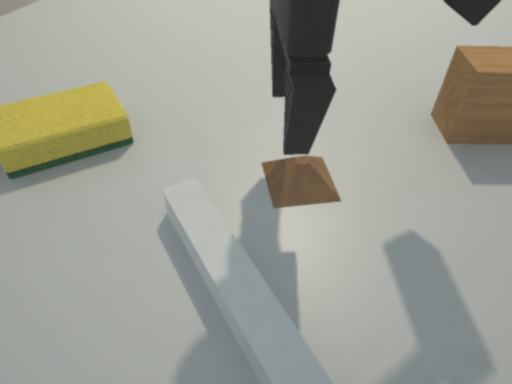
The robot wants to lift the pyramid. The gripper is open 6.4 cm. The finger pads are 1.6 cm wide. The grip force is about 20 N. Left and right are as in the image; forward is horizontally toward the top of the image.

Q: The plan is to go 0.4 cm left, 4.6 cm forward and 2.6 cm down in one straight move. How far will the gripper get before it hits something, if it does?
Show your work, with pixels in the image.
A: Path of the gripper's tip: (288, 121) to (278, 114)
Height above the table: 5.1 cm to 2.6 cm
Nothing is in the way.
Answer: All the way
